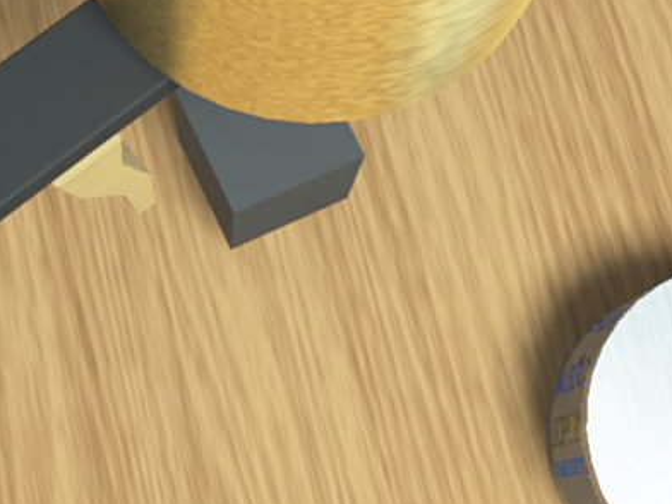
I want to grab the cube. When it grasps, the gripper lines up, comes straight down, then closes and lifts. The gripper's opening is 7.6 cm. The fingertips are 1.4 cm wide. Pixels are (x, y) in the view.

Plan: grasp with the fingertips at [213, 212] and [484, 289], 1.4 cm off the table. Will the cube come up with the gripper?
No
